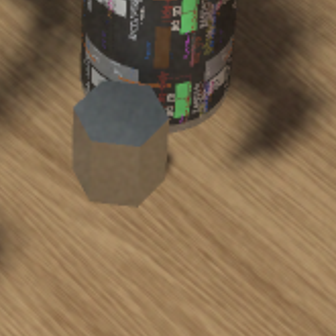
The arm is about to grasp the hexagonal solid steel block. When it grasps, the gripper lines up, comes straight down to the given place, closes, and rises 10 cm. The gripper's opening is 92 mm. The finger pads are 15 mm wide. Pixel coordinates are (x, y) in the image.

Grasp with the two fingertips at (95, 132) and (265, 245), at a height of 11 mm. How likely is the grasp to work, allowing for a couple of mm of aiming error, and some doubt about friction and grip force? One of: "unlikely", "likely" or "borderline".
borderline
